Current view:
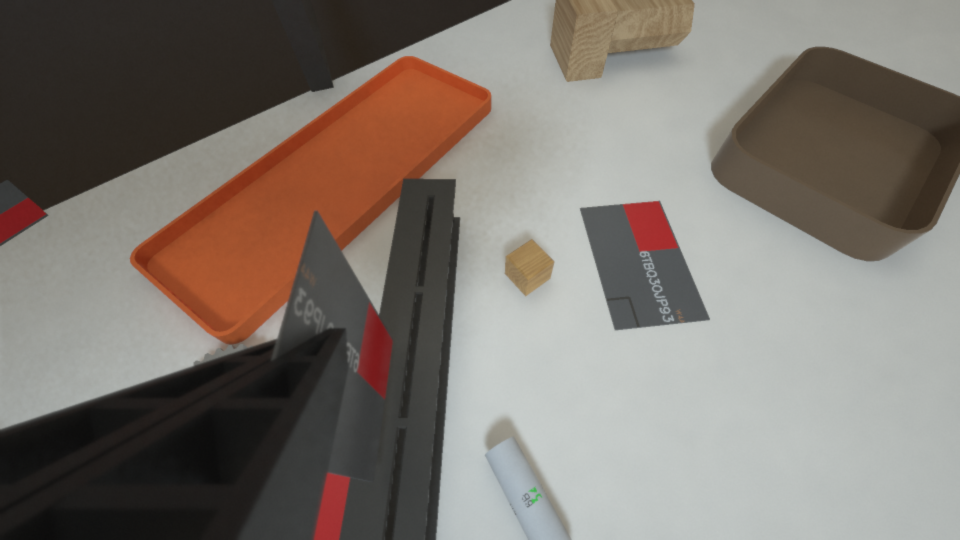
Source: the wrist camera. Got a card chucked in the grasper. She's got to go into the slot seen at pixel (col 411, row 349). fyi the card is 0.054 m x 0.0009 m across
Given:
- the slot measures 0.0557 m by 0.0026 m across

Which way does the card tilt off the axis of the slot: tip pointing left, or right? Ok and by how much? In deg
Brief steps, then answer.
Tip at (383, 404)
50 mm back along its center line: (342, 365)
If it were straight, that would be at (342, 365)
The difference has a component of 0.0 px right
At about 3.51 px/mm, that's 0.0 / 3.51 = 0.0 mm
Its rear end leans asin(0.0 / 50) = 0° that way
So: 0°

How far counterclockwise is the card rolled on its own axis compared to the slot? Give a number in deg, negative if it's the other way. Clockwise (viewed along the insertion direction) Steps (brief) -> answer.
Across its tip, its midline runs from (373, 477) to (391, 341)
Matched to the slot, that would run from (372, 477) to (392, 341)
So it's rolled about 1° counterclockwise
So: 1

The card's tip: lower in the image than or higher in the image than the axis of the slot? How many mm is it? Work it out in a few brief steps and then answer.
Tip at (383, 404), slot at (411, 349)
Gap along the axis ≈ 7.6 mm
Pushed straight in, it lands at (387, 408)
Its miss has a component of 58.8 px down in the image
Scale that way ≈ 2.37 px/mm
Offset = 58.8 / 2.37 = 24.8 mm
So: lower, 24.8 mm

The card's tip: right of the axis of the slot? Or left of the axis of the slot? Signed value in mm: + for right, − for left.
-7.2
